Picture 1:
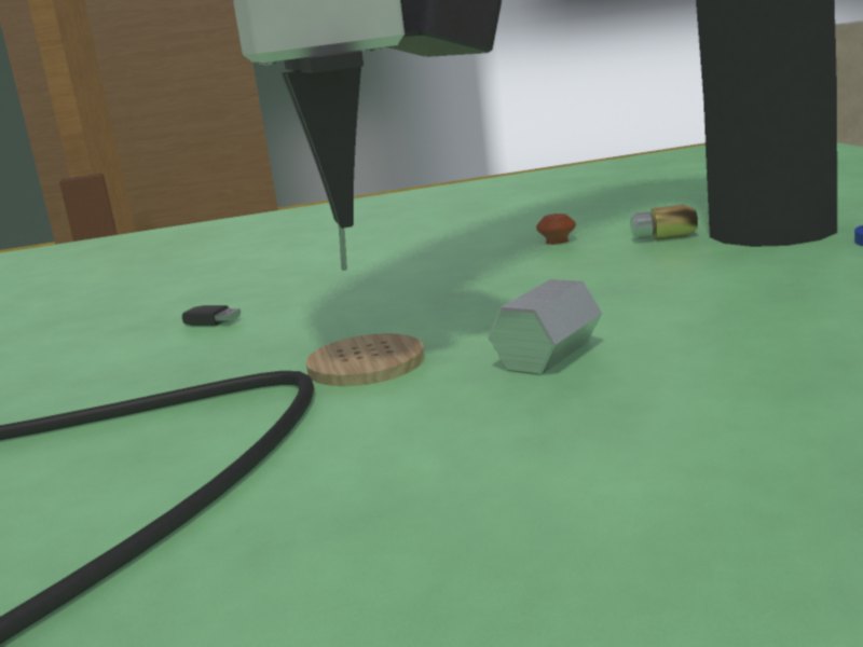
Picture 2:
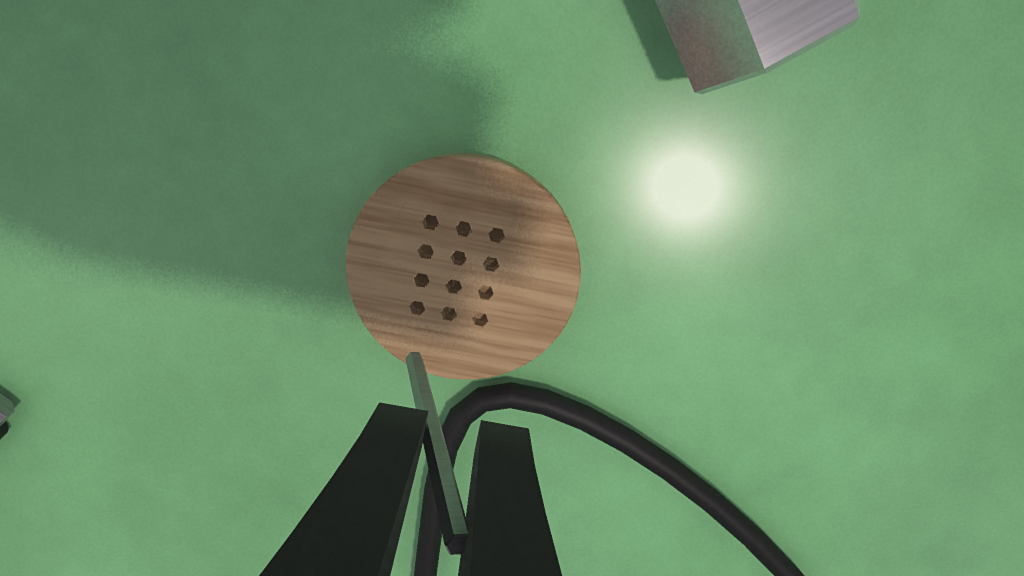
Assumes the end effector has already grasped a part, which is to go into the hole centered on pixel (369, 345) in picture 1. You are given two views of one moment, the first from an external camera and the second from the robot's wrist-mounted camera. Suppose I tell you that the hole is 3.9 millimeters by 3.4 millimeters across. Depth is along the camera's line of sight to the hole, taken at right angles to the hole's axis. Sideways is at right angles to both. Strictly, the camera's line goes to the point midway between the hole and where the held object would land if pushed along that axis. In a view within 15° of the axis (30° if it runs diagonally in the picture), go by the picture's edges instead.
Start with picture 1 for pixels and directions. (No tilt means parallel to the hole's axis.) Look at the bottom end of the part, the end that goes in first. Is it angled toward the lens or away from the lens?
away
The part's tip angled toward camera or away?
away
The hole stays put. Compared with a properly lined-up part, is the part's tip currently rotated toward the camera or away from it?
The tip is rotated 15° away from the camera.
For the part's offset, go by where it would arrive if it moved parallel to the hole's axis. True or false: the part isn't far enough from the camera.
True
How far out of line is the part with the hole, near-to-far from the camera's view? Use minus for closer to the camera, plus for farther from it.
-6 mm
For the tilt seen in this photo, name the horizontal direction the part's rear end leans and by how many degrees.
Right, 5°
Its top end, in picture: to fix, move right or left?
left
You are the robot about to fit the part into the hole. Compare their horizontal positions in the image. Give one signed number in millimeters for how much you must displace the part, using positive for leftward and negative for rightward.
-6 mm
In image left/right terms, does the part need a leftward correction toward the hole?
No
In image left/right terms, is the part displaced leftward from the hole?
Yes
